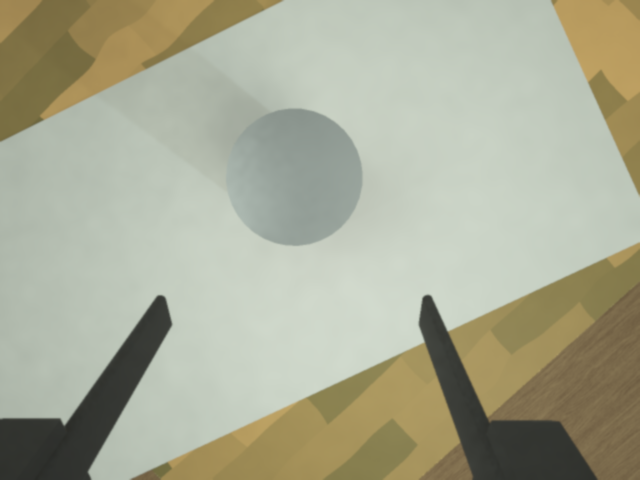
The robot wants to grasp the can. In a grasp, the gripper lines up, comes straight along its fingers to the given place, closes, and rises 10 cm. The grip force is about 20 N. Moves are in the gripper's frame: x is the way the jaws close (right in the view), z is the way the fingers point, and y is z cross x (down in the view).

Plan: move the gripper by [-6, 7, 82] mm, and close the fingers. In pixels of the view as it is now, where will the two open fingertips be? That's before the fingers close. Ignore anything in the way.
[219, 226] and [369, 225]

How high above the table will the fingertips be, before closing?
109 mm

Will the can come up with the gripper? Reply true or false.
false
